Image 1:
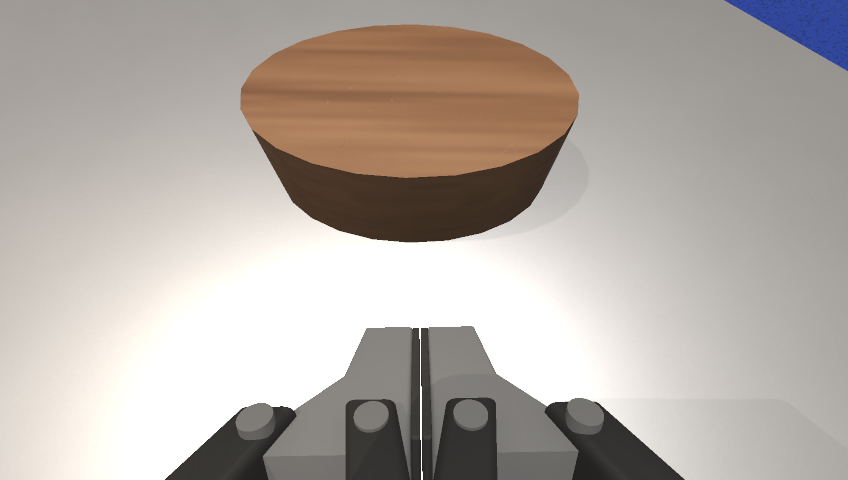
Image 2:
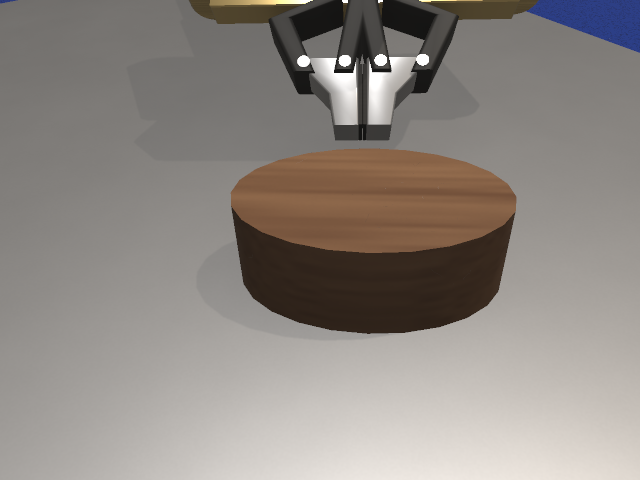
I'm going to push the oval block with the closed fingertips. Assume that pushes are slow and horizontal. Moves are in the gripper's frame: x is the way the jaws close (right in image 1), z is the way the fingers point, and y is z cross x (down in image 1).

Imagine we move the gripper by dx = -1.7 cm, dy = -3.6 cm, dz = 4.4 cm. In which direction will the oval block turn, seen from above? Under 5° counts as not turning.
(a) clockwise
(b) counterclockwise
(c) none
a
